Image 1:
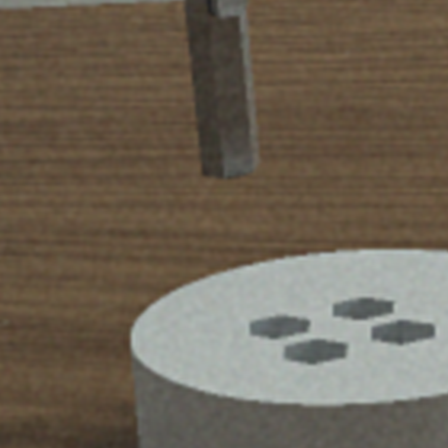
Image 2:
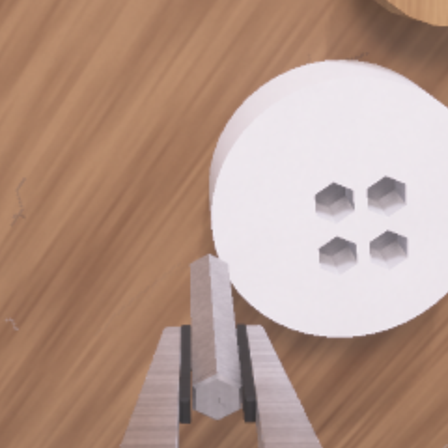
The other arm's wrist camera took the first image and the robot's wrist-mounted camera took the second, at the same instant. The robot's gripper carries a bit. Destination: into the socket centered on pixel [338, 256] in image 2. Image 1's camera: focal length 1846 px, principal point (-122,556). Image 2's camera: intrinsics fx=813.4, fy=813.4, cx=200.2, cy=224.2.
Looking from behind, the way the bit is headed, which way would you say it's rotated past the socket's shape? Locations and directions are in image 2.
Clockwise.

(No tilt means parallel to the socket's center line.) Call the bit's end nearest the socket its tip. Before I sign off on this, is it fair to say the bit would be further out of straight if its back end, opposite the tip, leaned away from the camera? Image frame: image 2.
Yes

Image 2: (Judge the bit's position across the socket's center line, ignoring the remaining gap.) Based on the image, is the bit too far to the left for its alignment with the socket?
Yes

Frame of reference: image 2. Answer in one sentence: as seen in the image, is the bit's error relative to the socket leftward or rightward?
Its error is leftward.

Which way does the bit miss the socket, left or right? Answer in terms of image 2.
left

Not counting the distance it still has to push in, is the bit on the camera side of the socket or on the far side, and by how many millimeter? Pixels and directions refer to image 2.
On the camera side, 11 mm.

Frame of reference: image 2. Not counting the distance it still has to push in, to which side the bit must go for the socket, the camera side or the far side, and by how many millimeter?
To the far side, 11 mm.

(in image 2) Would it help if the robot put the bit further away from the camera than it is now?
Yes
